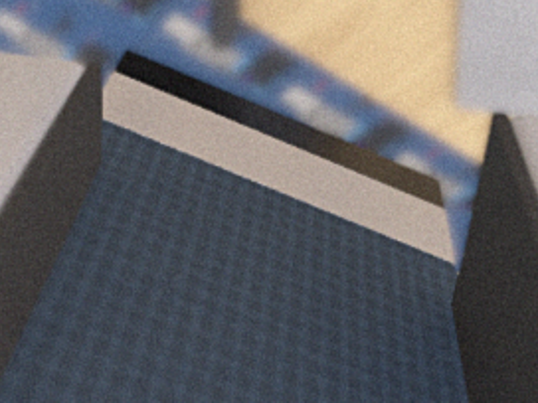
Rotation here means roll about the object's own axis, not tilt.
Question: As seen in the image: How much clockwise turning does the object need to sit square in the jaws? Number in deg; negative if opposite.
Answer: -18
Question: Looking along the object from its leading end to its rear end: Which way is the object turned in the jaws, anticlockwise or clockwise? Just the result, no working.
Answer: Anticlockwise
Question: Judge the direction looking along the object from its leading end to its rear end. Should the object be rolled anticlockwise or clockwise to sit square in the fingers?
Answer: Clockwise
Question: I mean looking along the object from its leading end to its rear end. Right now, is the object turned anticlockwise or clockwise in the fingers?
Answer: Anticlockwise
